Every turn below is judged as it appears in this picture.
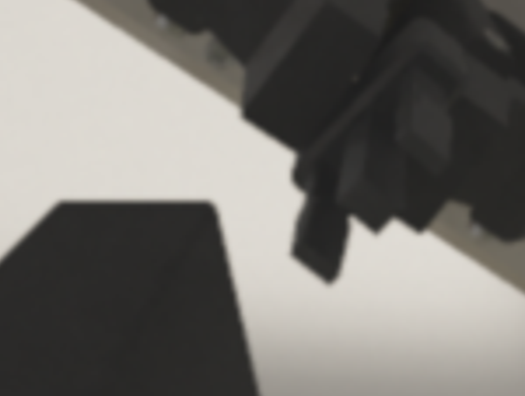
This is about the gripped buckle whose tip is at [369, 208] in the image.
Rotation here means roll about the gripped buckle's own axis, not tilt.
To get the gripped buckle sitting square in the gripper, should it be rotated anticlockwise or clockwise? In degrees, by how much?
Anticlockwise, 6°
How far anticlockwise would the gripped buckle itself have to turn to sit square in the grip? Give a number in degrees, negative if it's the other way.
6
